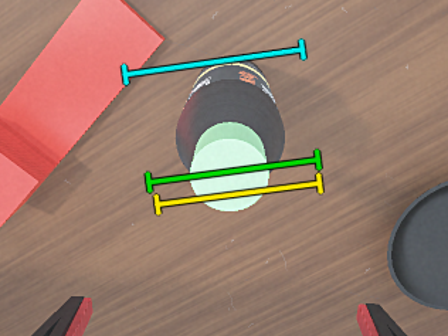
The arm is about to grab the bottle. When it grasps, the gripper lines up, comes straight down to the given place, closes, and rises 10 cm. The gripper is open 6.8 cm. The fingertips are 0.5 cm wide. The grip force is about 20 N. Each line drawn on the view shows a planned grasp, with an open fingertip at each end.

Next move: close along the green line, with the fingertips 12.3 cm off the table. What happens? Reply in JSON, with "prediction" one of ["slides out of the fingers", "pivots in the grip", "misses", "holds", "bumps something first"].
{"prediction": "holds"}
